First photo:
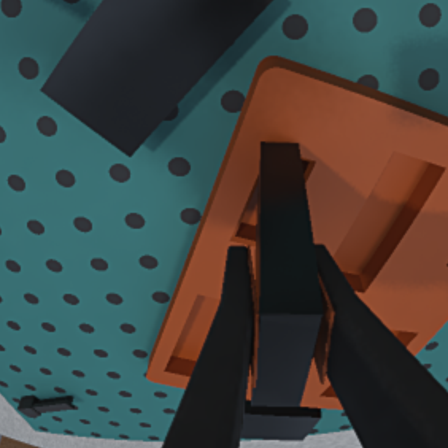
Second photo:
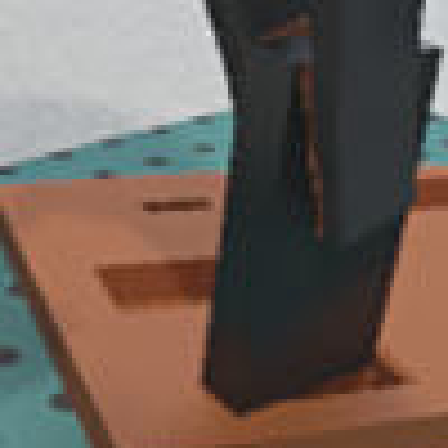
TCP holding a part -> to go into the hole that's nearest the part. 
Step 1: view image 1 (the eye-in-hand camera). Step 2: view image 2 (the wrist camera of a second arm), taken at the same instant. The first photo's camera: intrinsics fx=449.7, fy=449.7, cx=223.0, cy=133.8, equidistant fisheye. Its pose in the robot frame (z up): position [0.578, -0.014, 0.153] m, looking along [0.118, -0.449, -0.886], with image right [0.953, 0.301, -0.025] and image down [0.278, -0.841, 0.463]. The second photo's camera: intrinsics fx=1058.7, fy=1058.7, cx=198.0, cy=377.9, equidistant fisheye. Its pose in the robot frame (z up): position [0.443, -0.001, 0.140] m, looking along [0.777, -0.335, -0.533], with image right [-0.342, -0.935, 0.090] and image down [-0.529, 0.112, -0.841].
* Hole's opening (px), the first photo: (270, 203)
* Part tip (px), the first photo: (276, 190)
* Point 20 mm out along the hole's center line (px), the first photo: (274, 237)
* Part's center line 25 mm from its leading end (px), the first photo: (278, 232)
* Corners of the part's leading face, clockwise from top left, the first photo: (260, 141), (298, 142), (289, 233), (255, 232)
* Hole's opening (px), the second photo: (315, 373)
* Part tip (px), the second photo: (289, 376)
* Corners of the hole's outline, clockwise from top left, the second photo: (216, 366), (379, 347), (410, 380), (241, 403)
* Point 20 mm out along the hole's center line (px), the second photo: (328, 297)
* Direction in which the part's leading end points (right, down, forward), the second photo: [-0.11, 0.82, 0.57]
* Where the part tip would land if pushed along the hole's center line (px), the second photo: (288, 378)
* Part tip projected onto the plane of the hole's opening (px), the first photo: (275, 189)
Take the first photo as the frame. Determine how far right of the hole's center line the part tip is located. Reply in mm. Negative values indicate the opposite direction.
2.5
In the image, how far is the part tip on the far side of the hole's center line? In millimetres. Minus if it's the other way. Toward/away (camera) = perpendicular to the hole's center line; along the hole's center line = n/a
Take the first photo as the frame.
-6.5
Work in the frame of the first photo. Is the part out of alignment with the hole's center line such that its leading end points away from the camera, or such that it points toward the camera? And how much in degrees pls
Away, 1°
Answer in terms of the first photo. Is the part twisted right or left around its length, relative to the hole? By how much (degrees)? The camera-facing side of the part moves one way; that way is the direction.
Left, 18°
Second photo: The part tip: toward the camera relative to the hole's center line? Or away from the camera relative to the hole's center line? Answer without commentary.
Toward
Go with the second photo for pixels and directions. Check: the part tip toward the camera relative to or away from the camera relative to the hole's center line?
Toward
